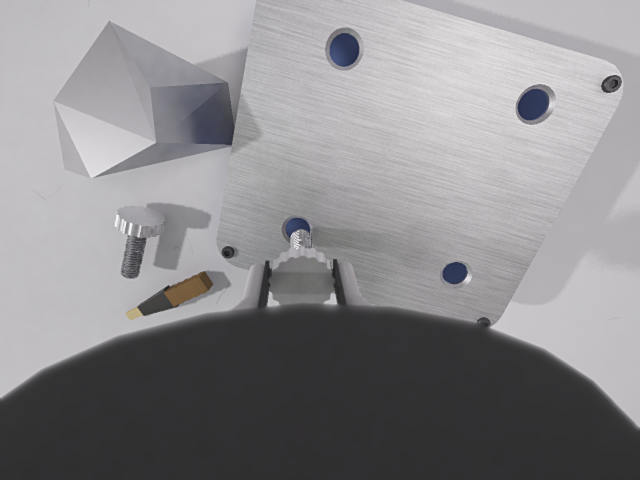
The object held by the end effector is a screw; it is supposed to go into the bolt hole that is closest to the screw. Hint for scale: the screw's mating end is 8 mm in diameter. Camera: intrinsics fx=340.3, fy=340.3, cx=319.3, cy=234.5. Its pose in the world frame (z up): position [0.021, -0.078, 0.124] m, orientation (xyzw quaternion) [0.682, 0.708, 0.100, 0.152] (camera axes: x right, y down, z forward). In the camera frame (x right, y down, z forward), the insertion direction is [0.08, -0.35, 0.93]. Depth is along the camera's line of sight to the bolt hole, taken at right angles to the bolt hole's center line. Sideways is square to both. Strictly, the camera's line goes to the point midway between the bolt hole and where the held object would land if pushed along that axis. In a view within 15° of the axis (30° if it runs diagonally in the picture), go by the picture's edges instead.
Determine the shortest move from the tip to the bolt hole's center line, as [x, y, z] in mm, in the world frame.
[-2.0, -1.8, 0.0]
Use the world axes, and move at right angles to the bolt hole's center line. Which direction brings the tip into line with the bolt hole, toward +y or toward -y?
-y
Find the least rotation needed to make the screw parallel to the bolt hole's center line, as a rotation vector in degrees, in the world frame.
[8, -4, 0]
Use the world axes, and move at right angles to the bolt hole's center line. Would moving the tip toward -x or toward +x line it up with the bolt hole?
-x
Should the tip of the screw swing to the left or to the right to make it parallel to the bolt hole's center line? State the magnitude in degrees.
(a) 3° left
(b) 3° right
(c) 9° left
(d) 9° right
d
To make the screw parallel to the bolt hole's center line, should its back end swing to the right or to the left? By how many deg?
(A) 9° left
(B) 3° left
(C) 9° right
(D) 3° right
A
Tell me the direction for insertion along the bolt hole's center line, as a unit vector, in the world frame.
[0.00, 0.00, -1.00]
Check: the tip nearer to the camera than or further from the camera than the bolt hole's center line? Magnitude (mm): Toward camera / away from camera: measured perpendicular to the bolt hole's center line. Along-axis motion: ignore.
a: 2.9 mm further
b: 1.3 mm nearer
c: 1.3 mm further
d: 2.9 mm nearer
c
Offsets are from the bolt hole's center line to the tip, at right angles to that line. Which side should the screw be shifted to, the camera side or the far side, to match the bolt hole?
The camera side, 1.3 mm.
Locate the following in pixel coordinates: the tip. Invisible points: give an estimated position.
(301, 238)
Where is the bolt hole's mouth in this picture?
(297, 230)
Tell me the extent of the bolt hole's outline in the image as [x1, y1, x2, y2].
[284, 218, 309, 242]
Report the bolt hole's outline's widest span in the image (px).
25
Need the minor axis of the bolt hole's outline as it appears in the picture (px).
23
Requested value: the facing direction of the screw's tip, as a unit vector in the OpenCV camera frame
[-0.06, -0.42, 0.91]
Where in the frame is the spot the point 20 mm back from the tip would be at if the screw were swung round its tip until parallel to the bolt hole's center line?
(292, 261)
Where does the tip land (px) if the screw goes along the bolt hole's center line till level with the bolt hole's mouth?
(302, 235)
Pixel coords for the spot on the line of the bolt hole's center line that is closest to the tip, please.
(296, 233)
